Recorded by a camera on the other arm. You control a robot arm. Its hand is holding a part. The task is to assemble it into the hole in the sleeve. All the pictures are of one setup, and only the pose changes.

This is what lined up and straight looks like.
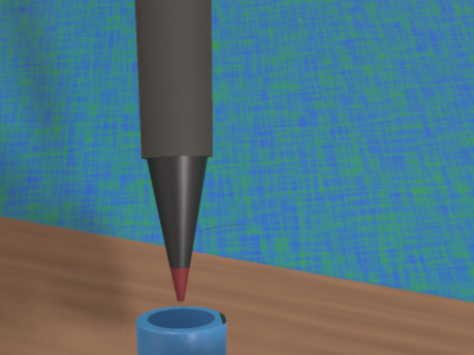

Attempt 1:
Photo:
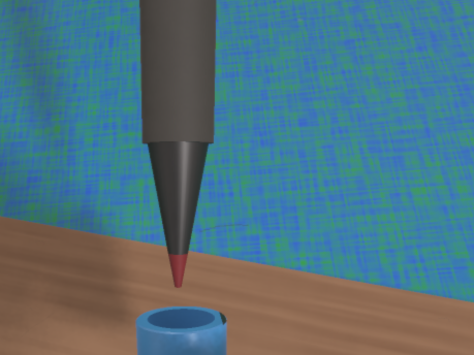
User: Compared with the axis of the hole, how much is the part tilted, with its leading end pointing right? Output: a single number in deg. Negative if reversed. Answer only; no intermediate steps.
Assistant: -1
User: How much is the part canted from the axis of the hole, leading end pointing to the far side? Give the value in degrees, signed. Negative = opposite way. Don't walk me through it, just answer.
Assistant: 1

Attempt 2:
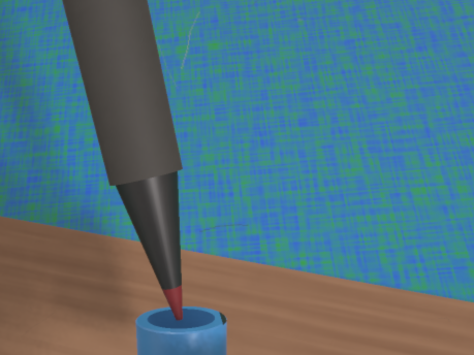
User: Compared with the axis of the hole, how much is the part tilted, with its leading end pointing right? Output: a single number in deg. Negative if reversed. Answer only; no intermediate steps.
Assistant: 11
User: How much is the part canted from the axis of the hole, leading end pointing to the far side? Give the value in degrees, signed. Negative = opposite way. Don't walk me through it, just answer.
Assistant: 4

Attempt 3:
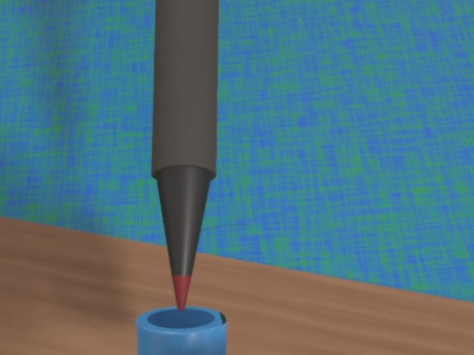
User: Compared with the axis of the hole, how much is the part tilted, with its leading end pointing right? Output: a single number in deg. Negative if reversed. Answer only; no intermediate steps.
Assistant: -3
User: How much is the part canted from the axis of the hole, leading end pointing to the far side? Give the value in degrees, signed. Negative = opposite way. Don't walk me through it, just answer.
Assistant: -17

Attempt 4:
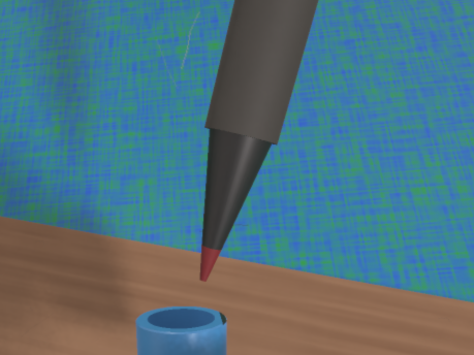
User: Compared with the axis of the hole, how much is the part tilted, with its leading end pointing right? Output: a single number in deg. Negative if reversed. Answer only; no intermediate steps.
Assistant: -15
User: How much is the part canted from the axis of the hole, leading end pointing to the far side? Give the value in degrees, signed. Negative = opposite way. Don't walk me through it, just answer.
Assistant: 4

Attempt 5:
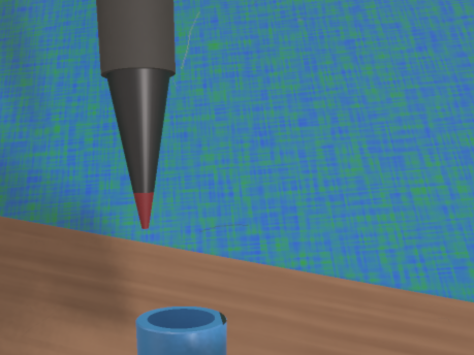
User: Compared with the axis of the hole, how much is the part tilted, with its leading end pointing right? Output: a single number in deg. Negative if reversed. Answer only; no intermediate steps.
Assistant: 0
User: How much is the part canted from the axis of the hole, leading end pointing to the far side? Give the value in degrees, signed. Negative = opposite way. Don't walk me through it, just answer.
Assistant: 2
